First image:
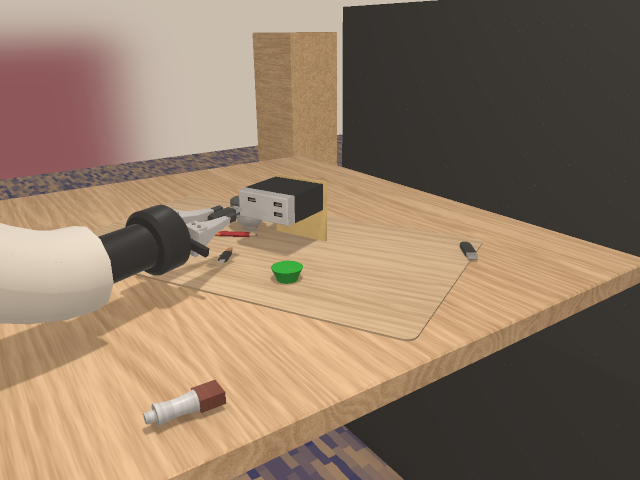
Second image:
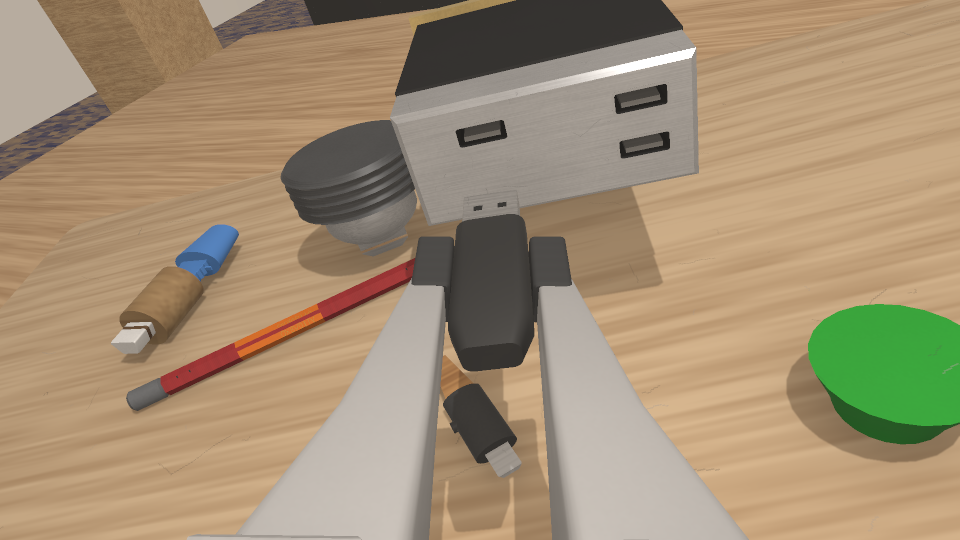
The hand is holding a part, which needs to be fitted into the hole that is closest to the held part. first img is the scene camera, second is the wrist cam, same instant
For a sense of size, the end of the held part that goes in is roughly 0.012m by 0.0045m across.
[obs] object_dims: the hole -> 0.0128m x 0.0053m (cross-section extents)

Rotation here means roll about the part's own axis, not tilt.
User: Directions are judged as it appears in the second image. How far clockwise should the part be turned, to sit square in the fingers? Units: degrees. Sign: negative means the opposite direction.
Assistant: 10
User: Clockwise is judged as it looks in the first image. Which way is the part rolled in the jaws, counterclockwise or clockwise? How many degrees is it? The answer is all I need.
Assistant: Counterclockwise, 10°
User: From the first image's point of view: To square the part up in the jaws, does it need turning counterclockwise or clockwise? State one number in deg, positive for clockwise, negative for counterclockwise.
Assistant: 10
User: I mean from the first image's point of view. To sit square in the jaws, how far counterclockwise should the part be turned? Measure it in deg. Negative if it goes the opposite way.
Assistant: -10
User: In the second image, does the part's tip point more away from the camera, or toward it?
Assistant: Away
